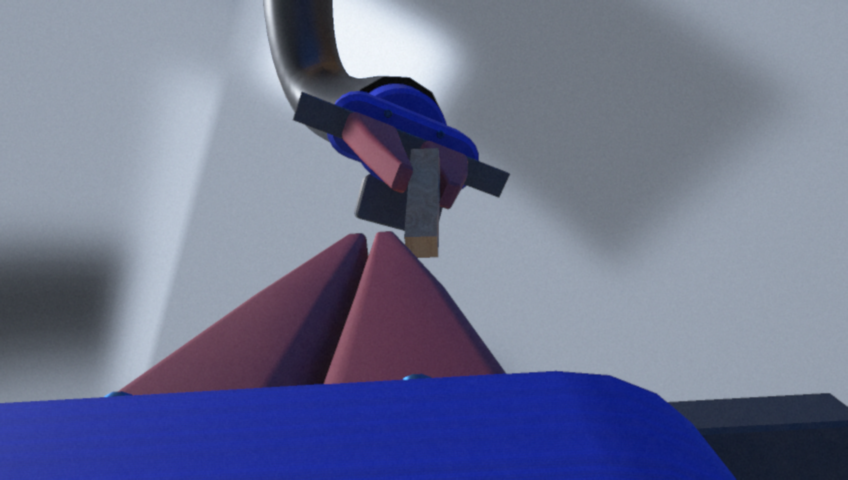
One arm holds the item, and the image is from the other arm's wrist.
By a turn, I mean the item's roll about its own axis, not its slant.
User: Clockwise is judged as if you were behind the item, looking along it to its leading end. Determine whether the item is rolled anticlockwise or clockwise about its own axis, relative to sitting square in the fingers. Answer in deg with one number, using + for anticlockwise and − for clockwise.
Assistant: -27.2
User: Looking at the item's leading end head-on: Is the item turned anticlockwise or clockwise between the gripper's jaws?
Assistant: anticlockwise
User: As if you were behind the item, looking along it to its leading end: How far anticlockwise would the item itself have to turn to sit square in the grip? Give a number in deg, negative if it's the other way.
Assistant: 27.2
